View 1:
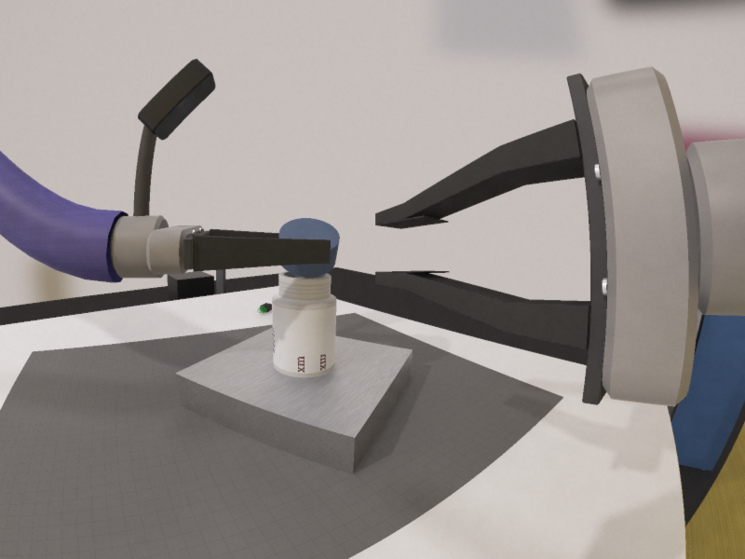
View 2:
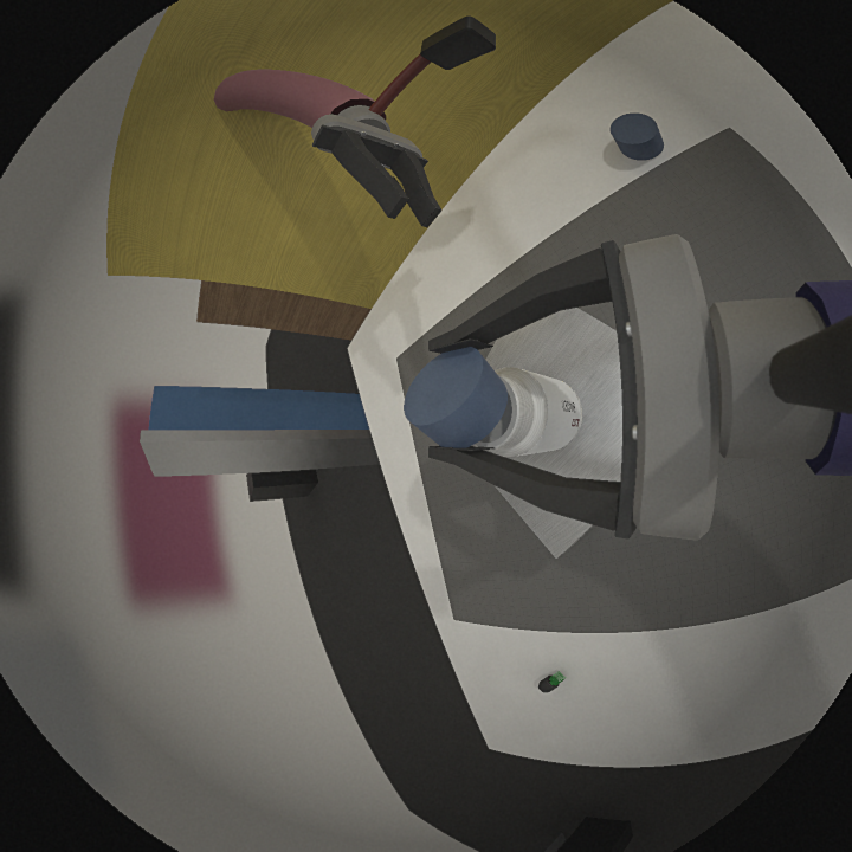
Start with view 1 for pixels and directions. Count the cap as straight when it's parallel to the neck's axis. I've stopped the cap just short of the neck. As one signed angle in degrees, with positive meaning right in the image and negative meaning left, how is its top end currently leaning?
3°
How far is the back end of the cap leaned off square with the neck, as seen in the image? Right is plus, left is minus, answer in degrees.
3°
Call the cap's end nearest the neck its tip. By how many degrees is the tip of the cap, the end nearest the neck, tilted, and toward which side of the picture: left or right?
3° to the left
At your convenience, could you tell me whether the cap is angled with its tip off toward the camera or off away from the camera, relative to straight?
Away
